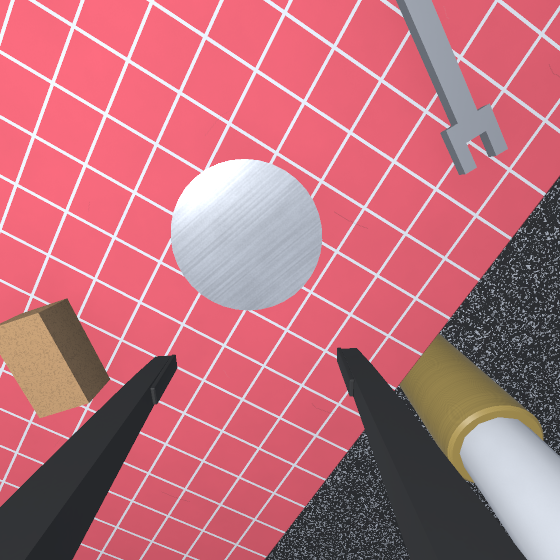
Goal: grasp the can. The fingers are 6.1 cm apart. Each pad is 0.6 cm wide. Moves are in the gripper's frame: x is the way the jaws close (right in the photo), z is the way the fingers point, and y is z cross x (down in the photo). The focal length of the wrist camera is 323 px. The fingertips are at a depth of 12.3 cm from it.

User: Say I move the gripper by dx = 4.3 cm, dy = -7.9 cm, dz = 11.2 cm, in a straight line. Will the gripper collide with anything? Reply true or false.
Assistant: true

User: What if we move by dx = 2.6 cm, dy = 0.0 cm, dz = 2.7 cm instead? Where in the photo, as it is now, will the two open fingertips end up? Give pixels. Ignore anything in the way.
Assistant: [249, 329] and [381, 324]

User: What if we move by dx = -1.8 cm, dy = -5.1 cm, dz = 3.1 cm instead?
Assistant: [142, 219] and [283, 213]

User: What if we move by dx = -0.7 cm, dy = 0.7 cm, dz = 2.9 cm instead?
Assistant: [182, 345] and [311, 339]

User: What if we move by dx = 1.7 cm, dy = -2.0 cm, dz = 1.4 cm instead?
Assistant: [222, 297] and [372, 290]
